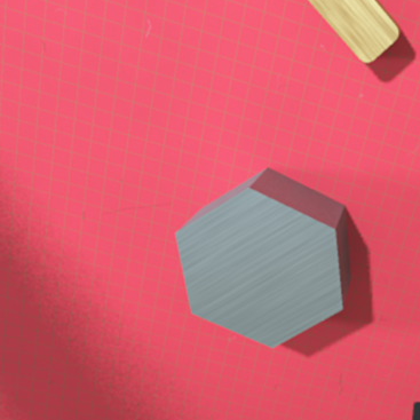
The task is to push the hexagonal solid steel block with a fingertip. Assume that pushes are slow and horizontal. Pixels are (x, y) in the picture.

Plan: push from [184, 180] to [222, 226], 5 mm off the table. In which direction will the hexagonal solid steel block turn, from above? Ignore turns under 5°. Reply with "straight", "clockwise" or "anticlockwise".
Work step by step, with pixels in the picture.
In the picture, it goes mostly down.
The center of mass is at [270, 257]. Projected to the push's height, it's at [275, 248].
The push's line passes left of the center of mass.
Pushing down, left of the center of mass, turns it counterclockwise.
Answer: anticlockwise
